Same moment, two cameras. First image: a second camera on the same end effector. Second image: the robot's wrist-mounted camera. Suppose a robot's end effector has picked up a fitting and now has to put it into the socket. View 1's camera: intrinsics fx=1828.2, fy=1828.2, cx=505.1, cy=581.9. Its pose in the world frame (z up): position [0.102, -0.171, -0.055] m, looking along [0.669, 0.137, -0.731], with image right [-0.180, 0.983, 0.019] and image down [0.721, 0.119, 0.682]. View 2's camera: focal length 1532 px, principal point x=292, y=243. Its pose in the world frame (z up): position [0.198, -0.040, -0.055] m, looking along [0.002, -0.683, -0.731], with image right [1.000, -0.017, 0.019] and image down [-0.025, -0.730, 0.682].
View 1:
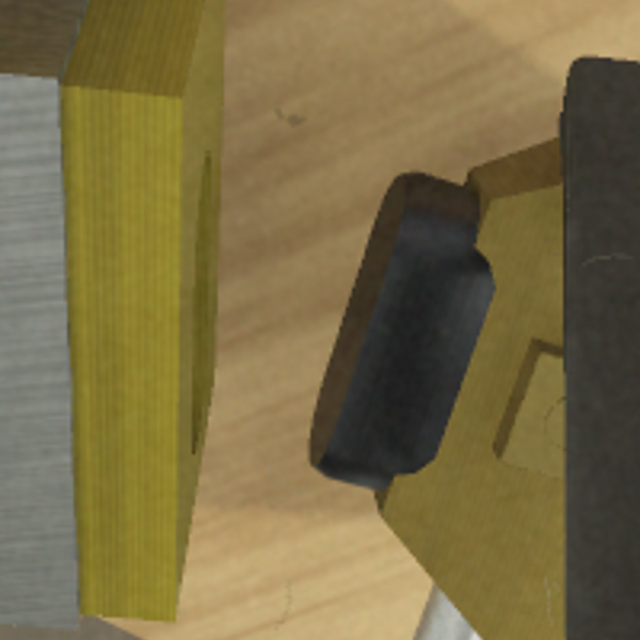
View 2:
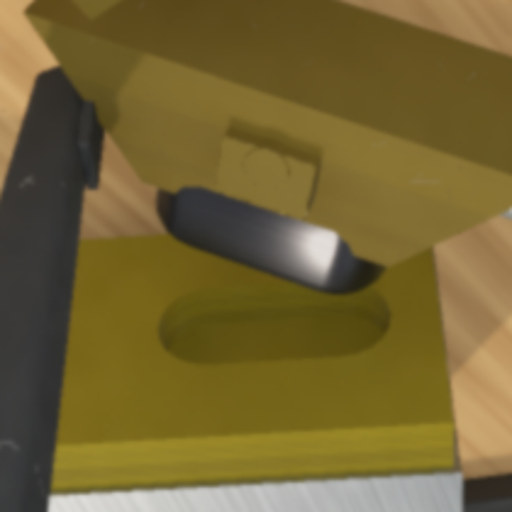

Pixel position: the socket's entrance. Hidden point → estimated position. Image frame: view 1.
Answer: x=201, y=308

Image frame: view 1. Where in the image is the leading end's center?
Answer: x=354, y=323

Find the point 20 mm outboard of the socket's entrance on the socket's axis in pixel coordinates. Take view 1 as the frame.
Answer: x=429, y=331

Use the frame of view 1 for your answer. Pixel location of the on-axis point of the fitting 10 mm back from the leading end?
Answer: x=460, y=353

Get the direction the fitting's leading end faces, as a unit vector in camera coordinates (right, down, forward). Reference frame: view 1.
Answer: [-0.93, -0.23, -0.30]

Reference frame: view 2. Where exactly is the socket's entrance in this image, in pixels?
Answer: x=274, y=321

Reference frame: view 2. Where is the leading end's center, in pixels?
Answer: x=269, y=238

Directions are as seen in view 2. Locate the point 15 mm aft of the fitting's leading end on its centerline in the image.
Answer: x=291, y=139

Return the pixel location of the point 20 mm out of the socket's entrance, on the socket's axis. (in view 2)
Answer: x=261, y=201

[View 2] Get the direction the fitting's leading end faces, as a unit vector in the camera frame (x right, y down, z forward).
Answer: [-0.18, 0.75, 0.64]

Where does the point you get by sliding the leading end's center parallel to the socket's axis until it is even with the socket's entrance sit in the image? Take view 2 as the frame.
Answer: x=277, y=317

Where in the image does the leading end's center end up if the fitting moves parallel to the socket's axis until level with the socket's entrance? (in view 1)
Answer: x=201, y=308

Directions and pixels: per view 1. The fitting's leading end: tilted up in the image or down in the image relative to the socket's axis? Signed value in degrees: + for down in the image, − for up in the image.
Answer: -10

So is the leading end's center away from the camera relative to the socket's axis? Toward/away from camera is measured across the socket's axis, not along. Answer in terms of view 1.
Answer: Yes

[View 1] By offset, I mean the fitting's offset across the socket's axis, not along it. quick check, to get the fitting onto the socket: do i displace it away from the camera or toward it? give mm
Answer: toward the camera, 1 mm

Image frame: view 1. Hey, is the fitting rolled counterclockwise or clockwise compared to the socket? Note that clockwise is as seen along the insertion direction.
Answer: Clockwise

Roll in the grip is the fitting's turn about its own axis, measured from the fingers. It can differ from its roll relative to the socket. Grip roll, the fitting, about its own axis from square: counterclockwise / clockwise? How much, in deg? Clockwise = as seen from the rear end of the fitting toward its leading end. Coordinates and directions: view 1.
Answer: Clockwise, 18°

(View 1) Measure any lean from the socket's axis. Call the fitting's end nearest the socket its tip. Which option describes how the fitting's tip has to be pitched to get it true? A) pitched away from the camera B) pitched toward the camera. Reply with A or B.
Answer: A

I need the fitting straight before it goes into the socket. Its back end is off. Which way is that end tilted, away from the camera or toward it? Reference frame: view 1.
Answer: Away from the camera.
